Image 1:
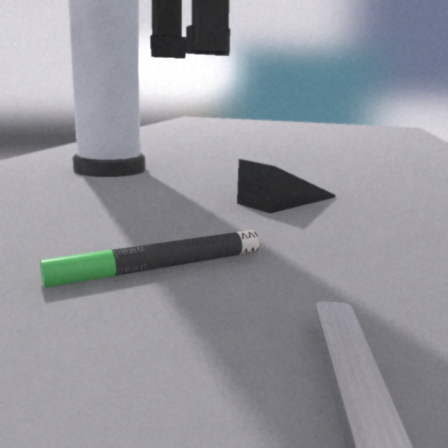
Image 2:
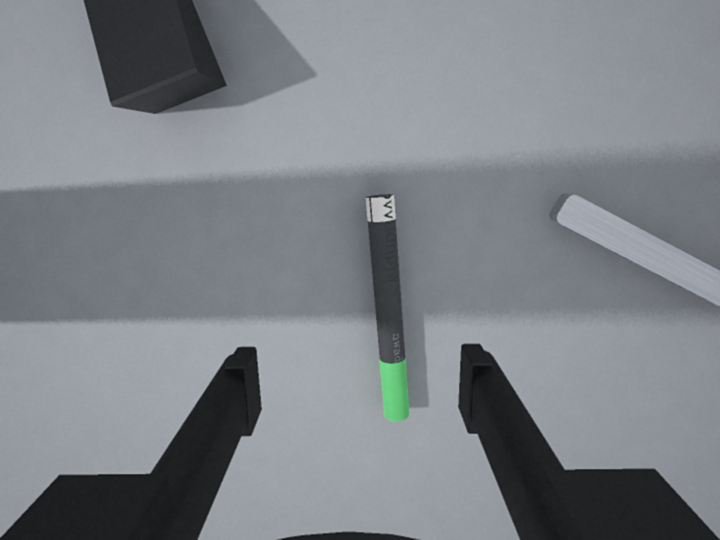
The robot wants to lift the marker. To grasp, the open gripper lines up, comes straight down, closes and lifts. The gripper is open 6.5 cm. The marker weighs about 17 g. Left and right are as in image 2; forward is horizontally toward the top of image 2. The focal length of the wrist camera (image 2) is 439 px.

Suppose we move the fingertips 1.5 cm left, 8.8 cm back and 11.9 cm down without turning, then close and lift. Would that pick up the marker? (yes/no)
no
